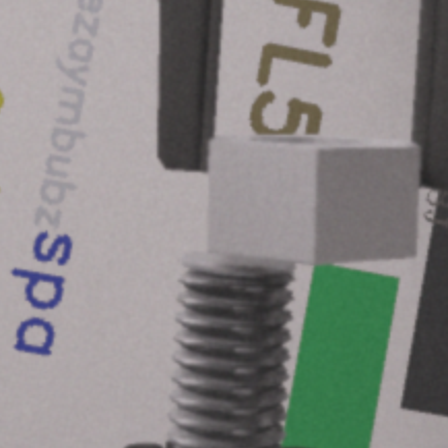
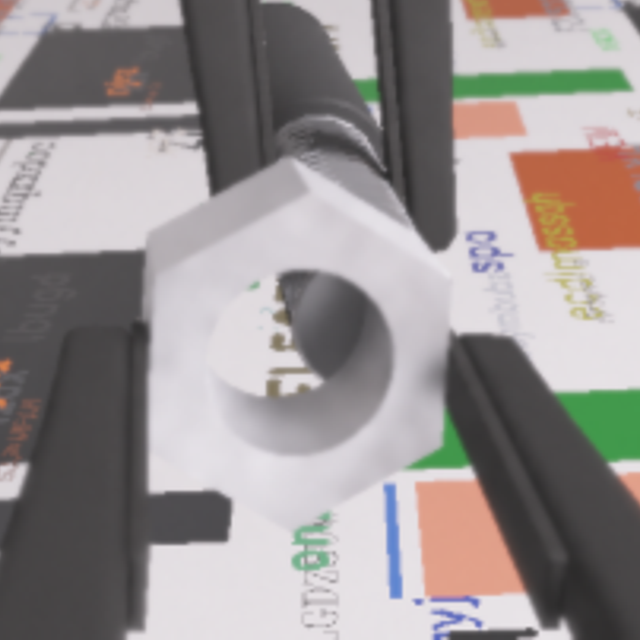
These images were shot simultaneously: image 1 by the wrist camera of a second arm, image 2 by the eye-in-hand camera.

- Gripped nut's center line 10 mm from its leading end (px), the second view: (295, 348)
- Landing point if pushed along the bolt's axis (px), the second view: (277, 301)
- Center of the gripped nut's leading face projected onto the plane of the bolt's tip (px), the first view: (308, 265)
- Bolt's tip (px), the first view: (237, 258)
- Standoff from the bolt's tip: 2.5 mm
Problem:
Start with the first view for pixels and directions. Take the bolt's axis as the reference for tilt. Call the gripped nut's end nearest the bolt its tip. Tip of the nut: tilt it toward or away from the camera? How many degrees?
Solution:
Toward, 3°
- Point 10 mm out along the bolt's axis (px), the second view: (387, 363)
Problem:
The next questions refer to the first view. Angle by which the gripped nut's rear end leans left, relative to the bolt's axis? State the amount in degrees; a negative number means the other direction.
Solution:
3
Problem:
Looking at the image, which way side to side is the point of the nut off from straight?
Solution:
Right
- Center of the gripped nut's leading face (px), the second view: (279, 311)
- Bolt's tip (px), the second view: (371, 321)
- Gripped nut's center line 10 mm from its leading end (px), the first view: (311, 168)
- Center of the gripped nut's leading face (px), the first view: (309, 245)
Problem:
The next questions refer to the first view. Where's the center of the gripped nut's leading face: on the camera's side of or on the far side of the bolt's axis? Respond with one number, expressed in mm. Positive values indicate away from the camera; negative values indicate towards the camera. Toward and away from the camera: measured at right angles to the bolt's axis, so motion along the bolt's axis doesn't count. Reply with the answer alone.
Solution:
-1.6
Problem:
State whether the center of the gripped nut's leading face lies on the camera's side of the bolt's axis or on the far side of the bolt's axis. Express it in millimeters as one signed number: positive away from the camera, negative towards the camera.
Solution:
-1.6
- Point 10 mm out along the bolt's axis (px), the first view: (243, 182)
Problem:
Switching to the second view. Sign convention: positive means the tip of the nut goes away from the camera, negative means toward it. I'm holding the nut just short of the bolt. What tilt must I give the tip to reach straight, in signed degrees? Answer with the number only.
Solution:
-2
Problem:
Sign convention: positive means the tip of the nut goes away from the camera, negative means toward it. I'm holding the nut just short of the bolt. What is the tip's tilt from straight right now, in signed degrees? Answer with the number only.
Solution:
2
